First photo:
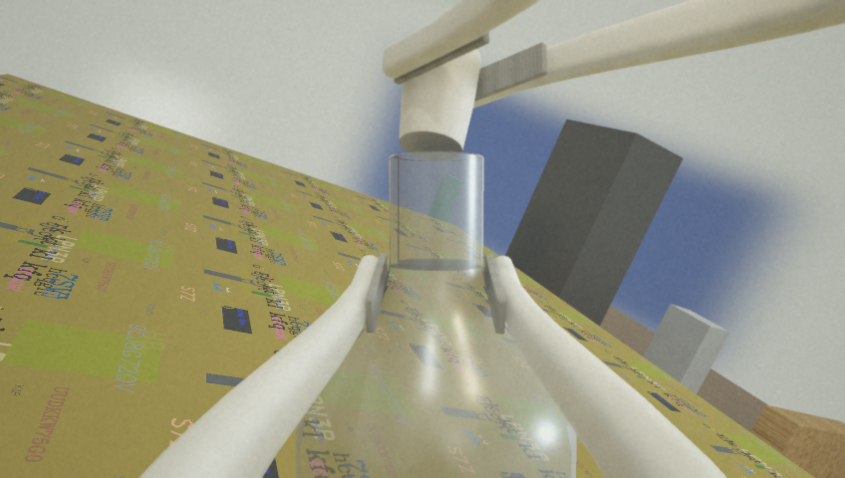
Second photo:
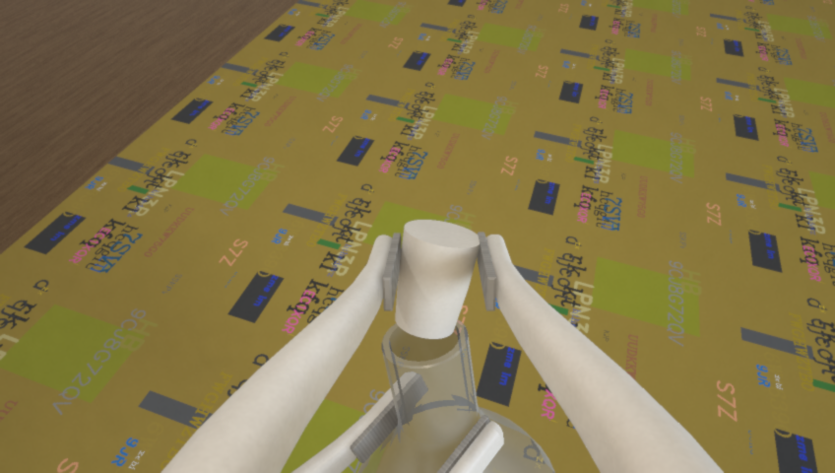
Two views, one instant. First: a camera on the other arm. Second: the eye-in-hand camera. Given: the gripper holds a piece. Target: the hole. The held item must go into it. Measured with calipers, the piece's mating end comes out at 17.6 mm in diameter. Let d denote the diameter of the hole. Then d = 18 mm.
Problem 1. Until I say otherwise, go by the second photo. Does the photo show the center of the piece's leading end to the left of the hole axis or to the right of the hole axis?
right
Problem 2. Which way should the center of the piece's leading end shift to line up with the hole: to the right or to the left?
left
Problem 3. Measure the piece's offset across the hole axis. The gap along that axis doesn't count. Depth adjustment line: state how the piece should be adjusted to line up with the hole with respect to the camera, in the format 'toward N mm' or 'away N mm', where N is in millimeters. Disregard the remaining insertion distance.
toward 2 mm
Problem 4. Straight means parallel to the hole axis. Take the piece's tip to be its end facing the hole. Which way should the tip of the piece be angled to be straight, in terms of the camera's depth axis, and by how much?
Away from the camera, 5.6°
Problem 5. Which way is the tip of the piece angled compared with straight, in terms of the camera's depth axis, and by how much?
Toward the camera, 5.6°
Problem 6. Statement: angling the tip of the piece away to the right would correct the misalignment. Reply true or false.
true
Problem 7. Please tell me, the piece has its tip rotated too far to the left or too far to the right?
Too far to the left.
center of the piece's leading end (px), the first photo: (430, 146)
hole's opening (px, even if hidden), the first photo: (436, 156)
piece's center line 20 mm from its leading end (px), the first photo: (441, 72)
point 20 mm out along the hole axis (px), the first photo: (436, 69)
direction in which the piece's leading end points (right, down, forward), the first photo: [-0.14, 0.95, -0.27]
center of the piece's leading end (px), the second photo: (424, 322)
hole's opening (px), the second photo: (424, 337)
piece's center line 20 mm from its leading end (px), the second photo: (439, 250)
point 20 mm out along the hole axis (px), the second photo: (411, 269)
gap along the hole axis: 3 mm
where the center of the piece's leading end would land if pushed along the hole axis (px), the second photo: (426, 331)
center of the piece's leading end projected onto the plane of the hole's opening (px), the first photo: (430, 157)
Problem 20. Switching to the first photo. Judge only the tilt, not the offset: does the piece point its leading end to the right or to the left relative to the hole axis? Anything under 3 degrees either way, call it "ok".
left
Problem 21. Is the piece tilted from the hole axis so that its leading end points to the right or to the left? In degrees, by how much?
left, 7.4 degrees
